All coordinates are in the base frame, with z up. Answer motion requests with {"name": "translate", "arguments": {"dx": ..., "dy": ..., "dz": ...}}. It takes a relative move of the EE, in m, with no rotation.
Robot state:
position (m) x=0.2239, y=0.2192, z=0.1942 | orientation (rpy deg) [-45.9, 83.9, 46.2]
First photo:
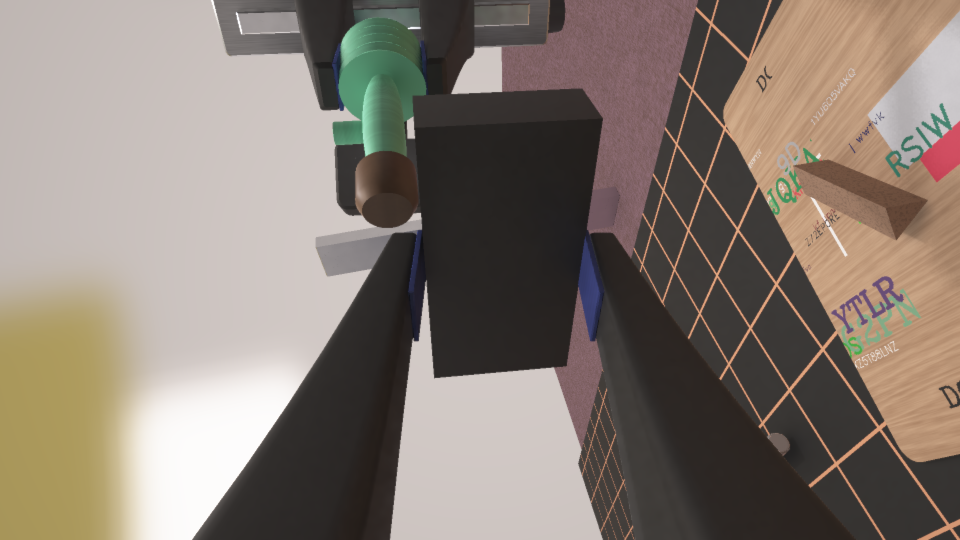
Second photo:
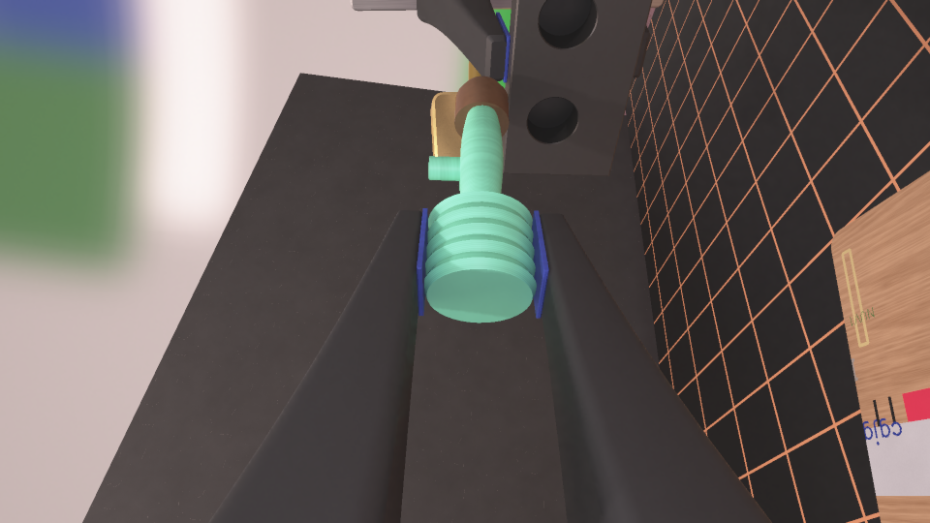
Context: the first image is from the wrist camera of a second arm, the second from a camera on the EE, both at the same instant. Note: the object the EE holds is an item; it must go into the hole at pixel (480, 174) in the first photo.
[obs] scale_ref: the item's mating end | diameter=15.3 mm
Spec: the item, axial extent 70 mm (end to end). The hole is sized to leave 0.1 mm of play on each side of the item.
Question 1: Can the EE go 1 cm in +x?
{"name": "translate", "arguments": {"dx": 0.0100, "dy": 0.0000, "dz": 0.0000}}
